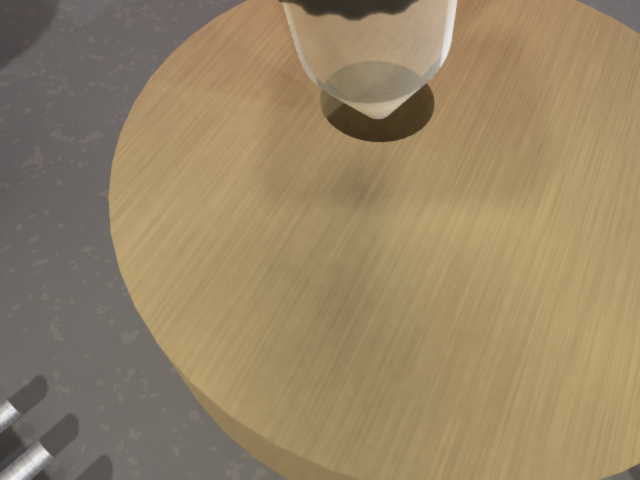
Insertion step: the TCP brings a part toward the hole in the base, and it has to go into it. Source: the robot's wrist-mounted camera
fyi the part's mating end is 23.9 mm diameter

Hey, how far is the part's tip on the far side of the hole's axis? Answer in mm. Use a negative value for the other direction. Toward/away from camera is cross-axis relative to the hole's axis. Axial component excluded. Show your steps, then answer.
Leading end at [378, 105], hole at [376, 99]
Gap along the axis ≈ 9.1 mm
Pushed straight in, it lands at [374, 137]
Its miss has a component of 38.8 px to the near side
Scale that way ≈ 3.42 px/mm
Offset = 38.8 / 3.42 = 11.3 mm
Answer: -11.3
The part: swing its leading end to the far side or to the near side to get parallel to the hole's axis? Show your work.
If it were straight, the part would be seen about 46° from end-on
It's seen about 30° from end-on
Its back end leans 46 - 30 = 16° to the near side, so its leading end points to the far side
Answer: Near side
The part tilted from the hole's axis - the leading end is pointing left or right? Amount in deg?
6 degrees right
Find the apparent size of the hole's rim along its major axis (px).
115
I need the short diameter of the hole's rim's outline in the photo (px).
81
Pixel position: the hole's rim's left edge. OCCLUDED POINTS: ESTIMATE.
[320, 93]
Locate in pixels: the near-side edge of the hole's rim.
[371, 141]
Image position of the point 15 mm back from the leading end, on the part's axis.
[374, 59]
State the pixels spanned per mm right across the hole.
4.6
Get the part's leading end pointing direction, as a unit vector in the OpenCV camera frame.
[0.14, 0.27, 0.95]
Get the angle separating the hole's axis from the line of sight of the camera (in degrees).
47
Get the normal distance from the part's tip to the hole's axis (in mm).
11.3
